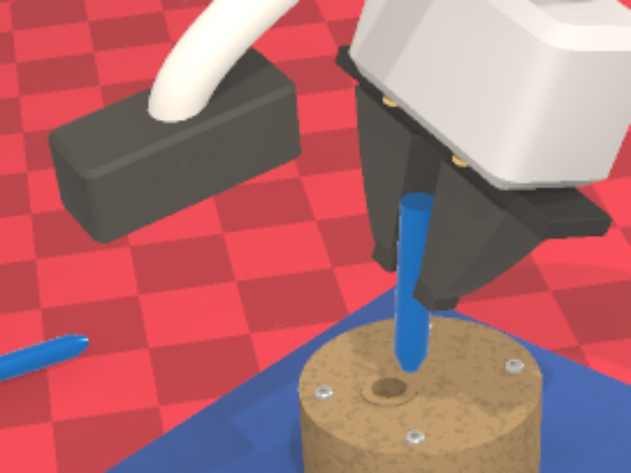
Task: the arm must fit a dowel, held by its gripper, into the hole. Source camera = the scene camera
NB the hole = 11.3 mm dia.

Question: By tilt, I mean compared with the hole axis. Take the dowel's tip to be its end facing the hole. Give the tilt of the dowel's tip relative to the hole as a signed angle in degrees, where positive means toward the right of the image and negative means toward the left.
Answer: -4°
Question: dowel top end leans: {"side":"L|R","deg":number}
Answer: {"side":"R","deg":4}
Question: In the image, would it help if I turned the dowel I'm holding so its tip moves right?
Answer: Yes
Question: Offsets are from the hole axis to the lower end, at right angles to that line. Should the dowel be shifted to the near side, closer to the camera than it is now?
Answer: No
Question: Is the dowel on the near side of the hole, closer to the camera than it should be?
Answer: Yes
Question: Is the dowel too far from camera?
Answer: No
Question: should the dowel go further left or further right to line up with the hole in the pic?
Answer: further left
